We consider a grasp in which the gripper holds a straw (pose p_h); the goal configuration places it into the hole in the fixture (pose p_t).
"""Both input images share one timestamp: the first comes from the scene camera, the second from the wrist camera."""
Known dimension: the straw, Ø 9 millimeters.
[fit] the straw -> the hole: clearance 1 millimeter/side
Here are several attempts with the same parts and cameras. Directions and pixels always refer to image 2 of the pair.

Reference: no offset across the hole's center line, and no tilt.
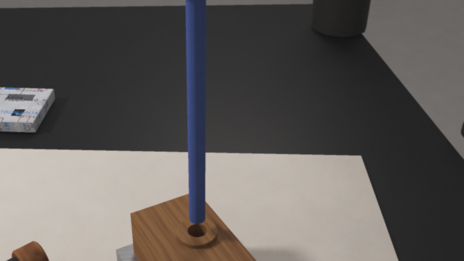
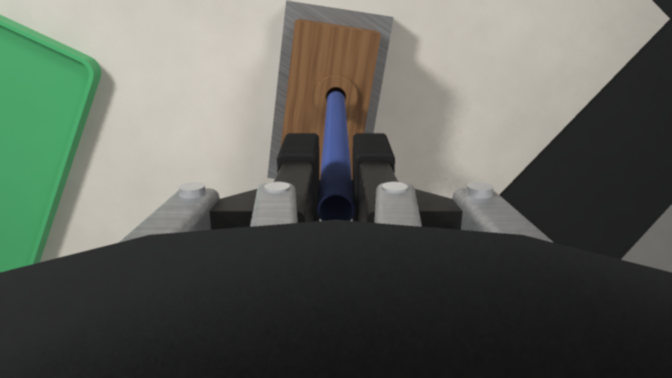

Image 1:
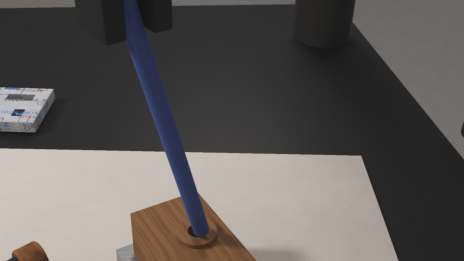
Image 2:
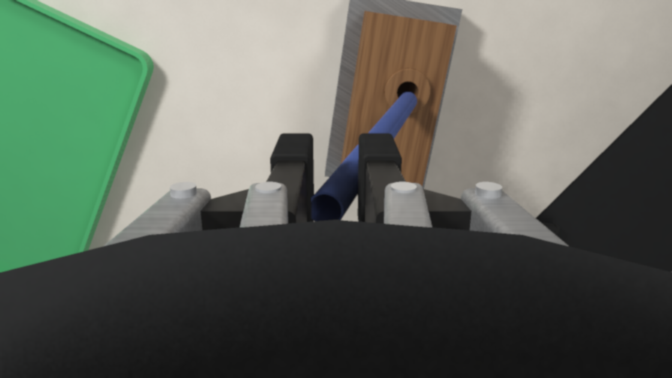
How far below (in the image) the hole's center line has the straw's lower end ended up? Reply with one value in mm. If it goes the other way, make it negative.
+4.0
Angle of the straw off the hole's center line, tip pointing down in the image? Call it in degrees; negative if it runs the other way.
0
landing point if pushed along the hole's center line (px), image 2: (407, 99)

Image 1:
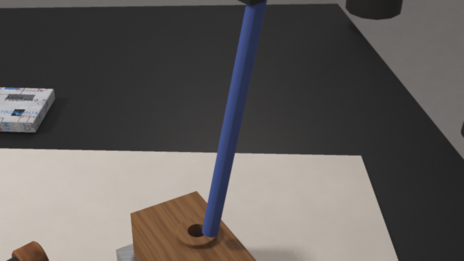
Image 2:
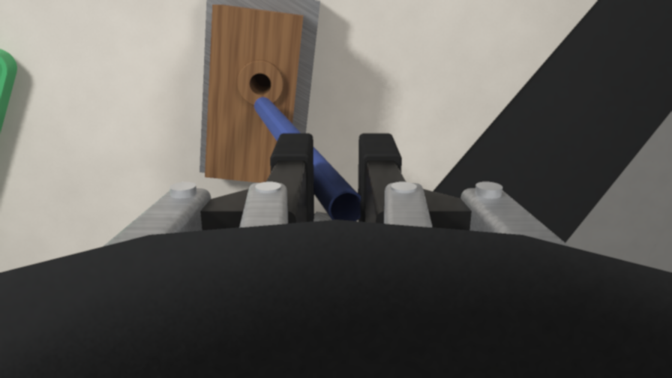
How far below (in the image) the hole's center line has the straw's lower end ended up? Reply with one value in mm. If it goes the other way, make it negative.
+10.2
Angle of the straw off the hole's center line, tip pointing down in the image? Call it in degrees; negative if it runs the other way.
+1
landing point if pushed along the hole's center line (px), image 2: (263, 104)

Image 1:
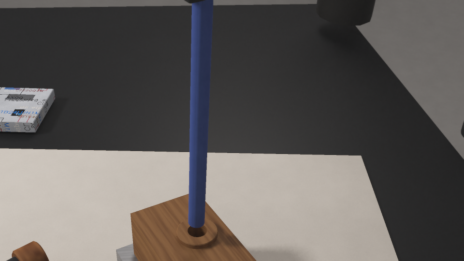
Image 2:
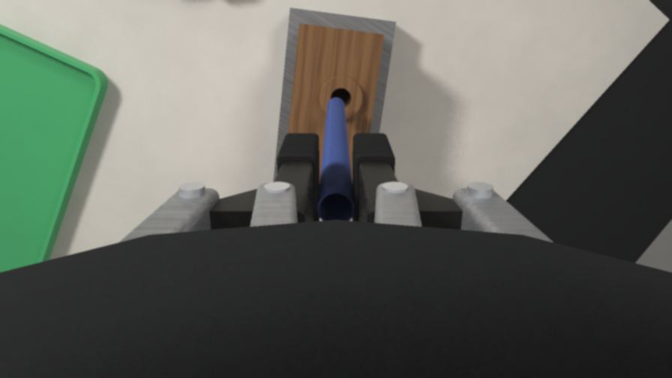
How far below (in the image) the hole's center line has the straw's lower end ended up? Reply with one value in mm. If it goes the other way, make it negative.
+3.0
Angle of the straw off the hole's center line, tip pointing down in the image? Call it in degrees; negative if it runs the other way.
-3
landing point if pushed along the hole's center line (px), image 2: (336, 104)

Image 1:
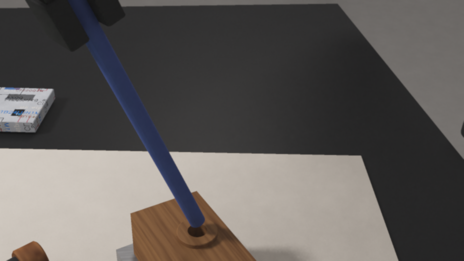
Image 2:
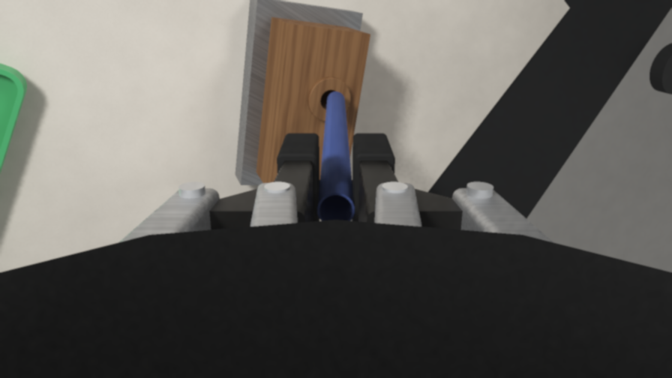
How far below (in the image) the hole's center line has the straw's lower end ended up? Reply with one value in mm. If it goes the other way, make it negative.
-1.2
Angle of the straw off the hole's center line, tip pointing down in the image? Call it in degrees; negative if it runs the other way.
+4
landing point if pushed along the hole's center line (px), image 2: (332, 97)
